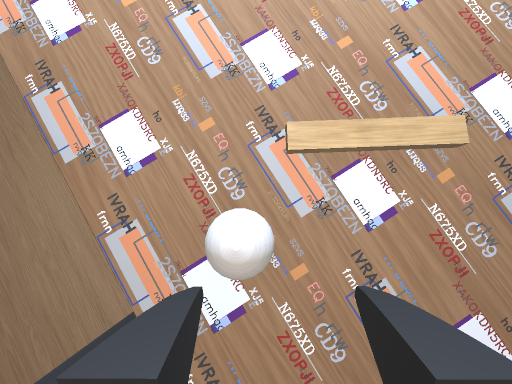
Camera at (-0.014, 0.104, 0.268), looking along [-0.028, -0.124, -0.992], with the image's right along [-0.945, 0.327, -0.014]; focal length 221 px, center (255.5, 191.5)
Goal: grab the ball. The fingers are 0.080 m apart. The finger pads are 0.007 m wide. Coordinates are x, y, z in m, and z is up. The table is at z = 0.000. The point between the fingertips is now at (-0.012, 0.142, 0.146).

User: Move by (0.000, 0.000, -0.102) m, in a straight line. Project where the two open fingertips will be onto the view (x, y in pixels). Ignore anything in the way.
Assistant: (229, 258) and (310, 257)

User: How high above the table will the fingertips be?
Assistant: 0.044 m

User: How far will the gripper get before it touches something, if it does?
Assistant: About 0.080 m

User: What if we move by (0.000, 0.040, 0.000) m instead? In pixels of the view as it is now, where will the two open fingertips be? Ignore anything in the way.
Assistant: (226, 370) and (386, 370)

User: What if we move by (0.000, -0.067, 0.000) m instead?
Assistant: (167, 172) and (309, 171)

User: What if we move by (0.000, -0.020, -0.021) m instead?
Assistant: (201, 248) and (328, 248)

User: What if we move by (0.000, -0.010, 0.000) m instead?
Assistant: (197, 273) and (348, 272)
